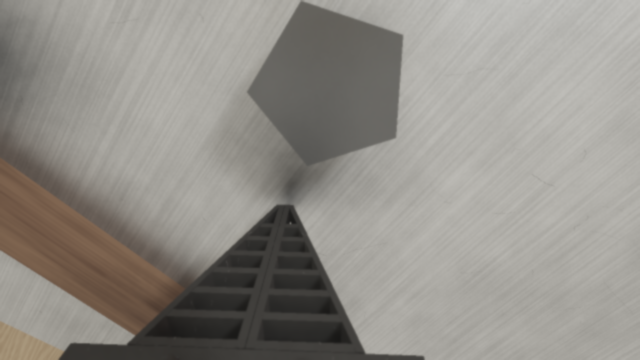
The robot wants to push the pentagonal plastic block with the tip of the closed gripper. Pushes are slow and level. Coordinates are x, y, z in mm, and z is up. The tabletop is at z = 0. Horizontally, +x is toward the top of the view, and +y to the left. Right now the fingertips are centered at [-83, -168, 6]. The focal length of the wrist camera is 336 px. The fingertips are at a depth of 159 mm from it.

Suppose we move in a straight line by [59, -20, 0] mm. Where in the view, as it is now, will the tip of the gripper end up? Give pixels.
[327, 82]

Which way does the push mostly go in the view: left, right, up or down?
up

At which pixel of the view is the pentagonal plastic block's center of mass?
[330, 83]

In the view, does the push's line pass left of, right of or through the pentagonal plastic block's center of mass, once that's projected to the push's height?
Through it

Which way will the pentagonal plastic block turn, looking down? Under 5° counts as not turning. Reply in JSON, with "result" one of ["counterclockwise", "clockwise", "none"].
{"result": "none"}

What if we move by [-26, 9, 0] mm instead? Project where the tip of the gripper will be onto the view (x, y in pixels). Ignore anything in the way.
[269, 256]

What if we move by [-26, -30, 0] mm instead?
[346, 258]
